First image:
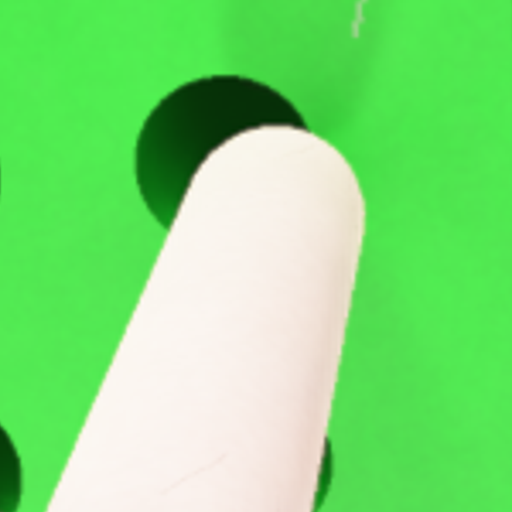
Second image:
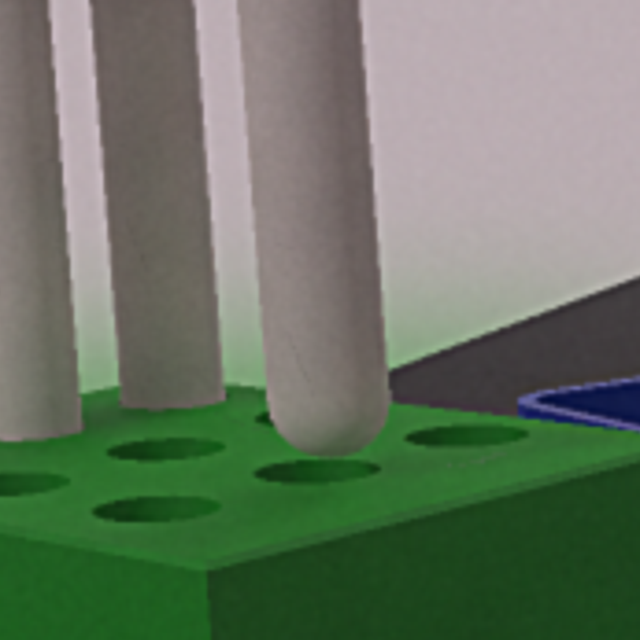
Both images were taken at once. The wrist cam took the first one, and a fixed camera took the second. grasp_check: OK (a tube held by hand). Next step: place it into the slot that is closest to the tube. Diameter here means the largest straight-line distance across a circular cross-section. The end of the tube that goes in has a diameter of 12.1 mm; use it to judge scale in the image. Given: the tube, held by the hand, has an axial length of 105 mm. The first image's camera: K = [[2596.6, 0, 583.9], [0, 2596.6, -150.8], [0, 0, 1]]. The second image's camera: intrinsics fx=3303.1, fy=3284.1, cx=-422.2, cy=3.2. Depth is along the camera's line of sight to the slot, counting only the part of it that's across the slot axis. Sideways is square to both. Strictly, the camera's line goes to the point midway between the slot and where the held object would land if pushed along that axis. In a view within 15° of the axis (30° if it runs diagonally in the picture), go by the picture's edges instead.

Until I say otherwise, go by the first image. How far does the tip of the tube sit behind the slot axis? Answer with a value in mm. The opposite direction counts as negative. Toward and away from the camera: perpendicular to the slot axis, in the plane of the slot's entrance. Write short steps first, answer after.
The first image: tip at (282, 193), slot at (225, 163)
The second image: tip at (332, 456), slot at (316, 471)
Let g be the gap along the axis, d the offset away from the first image's camera, and s the offset to the right in the first image
s ≈ 4.5 mm
In the first image it looks 0.5 mm out along the axis: 0.28 g + 0.96 d - 0.04 s = 0.5
In the second image it looks 1.4 mm out along the axis: 0.98 g - 0.07 d - 0.18 s = 1.4
Solving: g = 2.3 mm, d = 0.0 mm
=> 0.0

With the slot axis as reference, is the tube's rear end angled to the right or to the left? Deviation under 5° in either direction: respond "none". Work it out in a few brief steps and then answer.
Tip at (282, 193)
50 mm back along its center line: (199, 462)
If it were straight, that would be at (199, 462)
The difference has a component of 0.0 px to the left
At about 19.78 px/mm, that's 0.0 / 19.78 = 0.0 mm
Its rear end leans asin(0.0 / 50) = 0° that way
=> none

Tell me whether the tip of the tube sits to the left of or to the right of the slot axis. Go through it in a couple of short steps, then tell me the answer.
Tip at (282, 193), slot at (225, 163)
Gap along the axis ≈ 2.2 mm
Pushed straight in, it lands at (285, 184)
Its miss has a component of 63.4 px to the right
Scale that way ≈ 14.23 px/mm
Offset = 63.4 / 14.23 = 4.5 mm
=> Right
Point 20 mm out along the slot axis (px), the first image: (191, 246)
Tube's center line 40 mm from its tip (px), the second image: (302, 62)
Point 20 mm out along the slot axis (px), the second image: (302, 277)
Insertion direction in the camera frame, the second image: [0.08, 1.00, 0.04]
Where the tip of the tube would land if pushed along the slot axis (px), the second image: (334, 478)
